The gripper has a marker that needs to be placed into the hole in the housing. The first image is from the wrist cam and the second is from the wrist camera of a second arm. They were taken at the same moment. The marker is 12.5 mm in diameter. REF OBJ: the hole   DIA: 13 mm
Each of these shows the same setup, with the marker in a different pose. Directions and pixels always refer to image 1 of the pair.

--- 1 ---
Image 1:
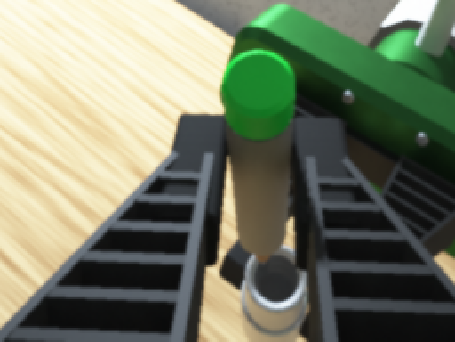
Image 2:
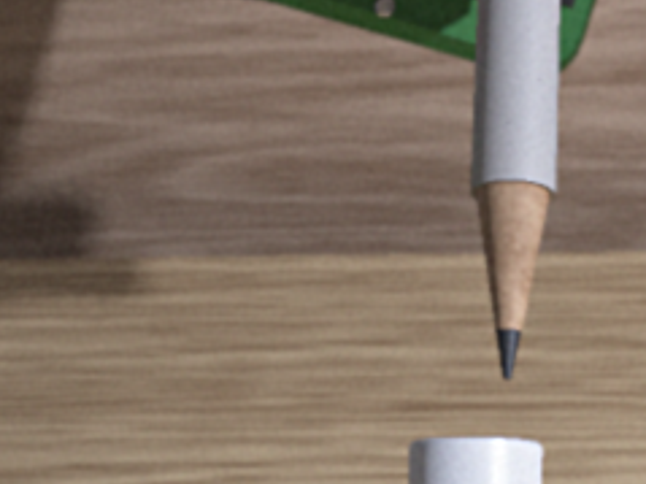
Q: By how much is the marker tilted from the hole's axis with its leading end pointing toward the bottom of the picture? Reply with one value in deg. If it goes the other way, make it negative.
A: 0

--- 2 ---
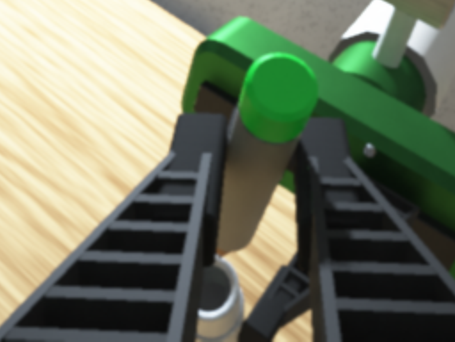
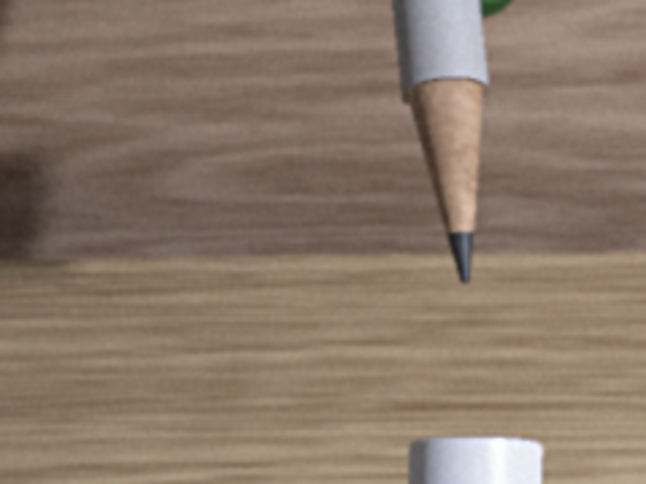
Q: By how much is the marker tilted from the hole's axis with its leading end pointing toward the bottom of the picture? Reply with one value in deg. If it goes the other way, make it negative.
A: -1

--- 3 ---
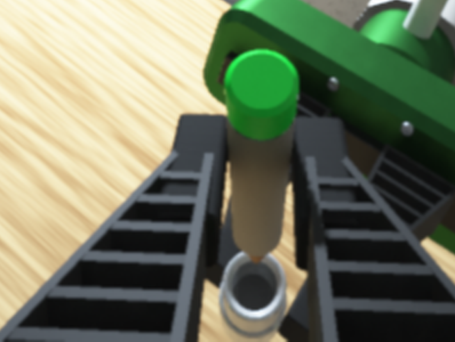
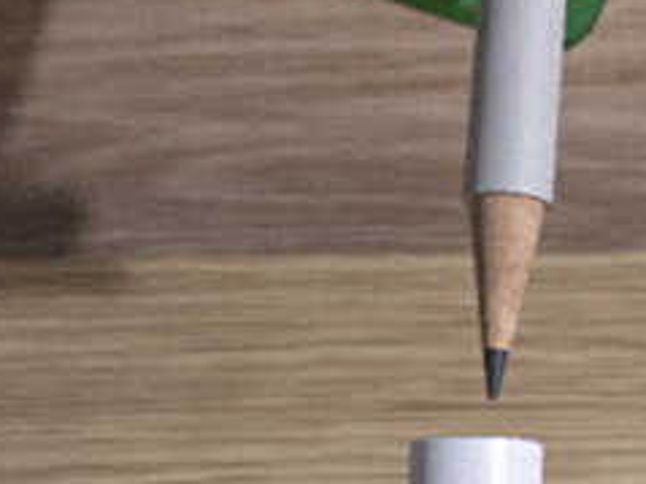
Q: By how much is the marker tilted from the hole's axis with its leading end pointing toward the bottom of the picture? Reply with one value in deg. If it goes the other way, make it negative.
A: 4

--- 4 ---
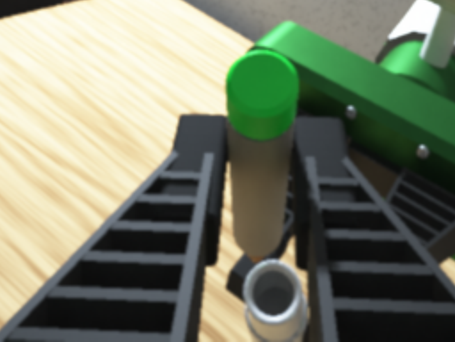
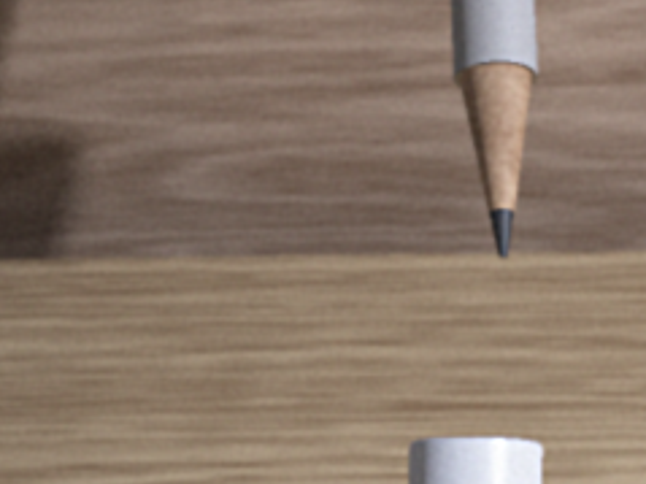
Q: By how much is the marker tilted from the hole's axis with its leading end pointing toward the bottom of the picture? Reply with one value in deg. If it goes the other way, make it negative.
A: 0

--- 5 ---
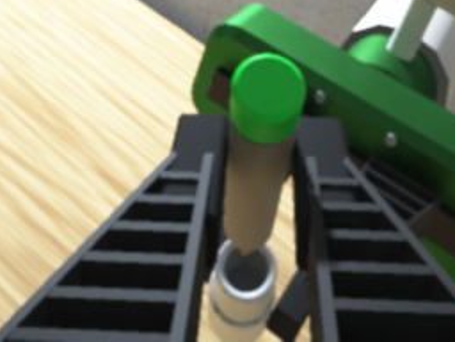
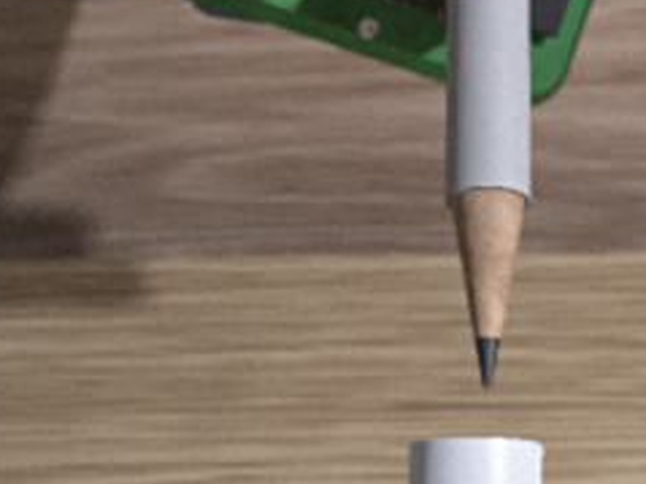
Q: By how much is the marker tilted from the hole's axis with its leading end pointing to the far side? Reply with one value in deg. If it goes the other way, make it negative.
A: 3

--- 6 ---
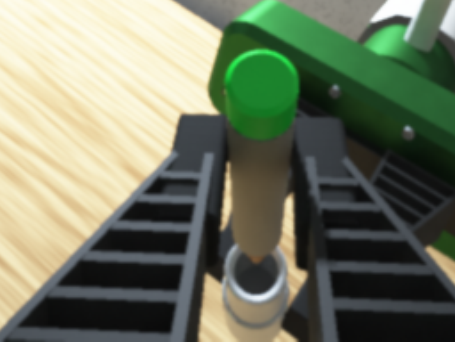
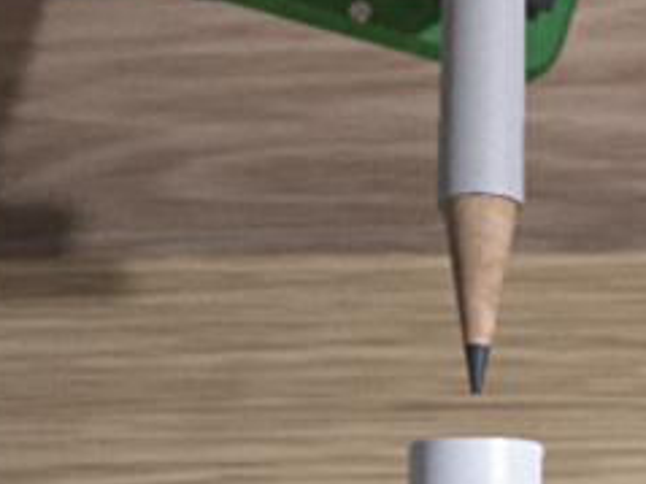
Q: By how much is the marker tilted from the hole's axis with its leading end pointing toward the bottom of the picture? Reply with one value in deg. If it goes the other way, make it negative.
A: 0
